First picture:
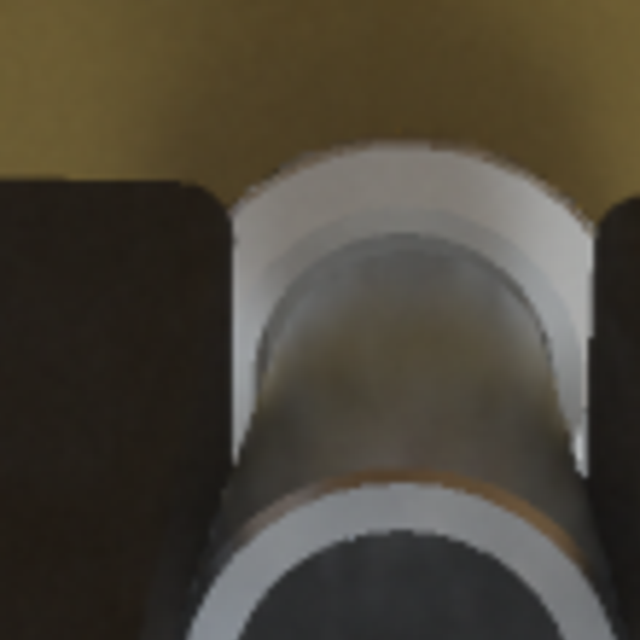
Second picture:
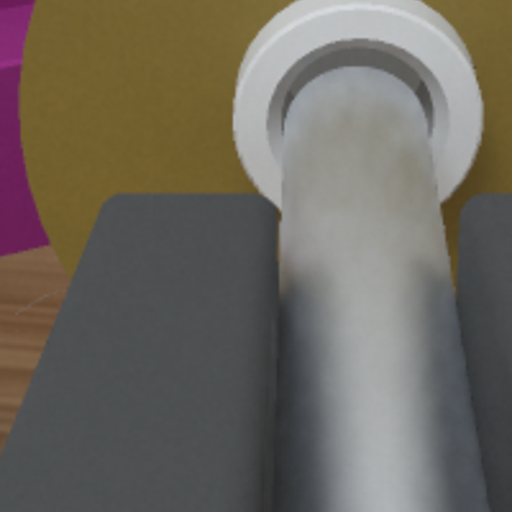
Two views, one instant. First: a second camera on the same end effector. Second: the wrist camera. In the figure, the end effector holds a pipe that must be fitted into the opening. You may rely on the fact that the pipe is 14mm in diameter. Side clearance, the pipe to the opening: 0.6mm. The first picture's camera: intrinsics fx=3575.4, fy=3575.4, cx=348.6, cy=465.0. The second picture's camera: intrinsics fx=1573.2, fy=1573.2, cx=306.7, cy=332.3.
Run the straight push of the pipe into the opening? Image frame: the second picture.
Yes. It's lined up and straight, so guide it straight in.
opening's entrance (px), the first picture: (403,387)
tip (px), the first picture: (409,392)
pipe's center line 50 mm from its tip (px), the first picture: (404,574)
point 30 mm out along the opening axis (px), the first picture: (399,480)
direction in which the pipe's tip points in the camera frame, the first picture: [0.02, -0.15, 0.99]
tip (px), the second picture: (355,133)
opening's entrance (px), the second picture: (358,125)
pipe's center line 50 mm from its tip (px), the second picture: (374,423)
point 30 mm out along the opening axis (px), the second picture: (368,273)
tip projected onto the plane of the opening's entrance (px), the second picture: (355,126)
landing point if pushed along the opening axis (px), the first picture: (409,387)
